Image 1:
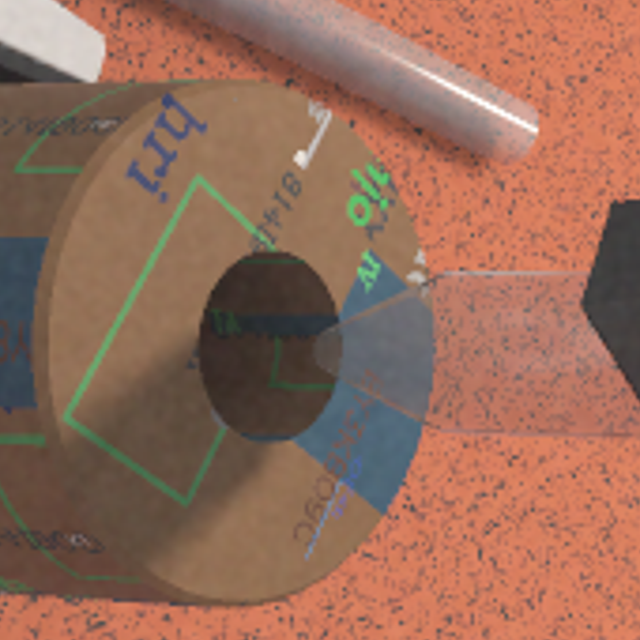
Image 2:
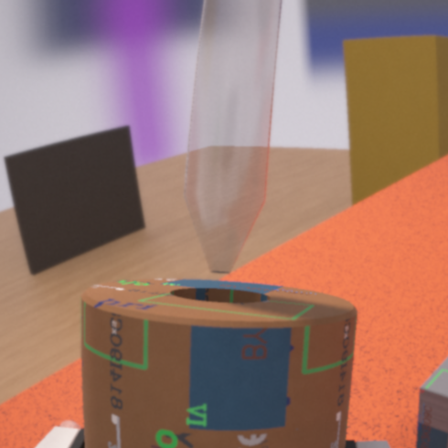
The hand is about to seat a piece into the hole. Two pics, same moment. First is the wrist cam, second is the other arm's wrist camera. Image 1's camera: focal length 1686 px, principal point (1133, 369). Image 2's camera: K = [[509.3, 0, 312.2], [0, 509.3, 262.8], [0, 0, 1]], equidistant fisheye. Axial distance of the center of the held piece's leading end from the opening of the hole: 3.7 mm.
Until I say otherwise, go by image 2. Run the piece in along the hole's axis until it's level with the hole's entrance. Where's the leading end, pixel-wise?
(219, 292)
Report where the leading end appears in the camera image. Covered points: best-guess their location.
(220, 272)
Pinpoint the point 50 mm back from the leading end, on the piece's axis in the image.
(242, 7)
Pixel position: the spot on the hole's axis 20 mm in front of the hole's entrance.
(227, 180)
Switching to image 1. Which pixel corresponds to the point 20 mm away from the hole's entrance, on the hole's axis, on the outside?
(464, 350)
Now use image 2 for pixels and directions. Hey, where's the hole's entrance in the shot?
(220, 294)
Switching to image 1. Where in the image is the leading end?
(328, 350)
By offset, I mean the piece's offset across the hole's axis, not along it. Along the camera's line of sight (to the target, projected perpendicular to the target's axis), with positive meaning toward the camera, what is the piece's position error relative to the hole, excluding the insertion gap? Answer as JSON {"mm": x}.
{"mm": -2.6}
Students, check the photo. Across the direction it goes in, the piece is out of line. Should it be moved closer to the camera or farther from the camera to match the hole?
Closer
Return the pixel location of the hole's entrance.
(274, 346)
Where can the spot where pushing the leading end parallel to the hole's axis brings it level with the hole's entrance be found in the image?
(294, 349)
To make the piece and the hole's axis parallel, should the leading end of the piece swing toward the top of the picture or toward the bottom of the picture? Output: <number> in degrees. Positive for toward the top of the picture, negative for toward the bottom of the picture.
0
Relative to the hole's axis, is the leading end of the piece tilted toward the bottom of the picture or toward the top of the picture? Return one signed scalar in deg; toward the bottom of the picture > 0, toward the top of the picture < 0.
0
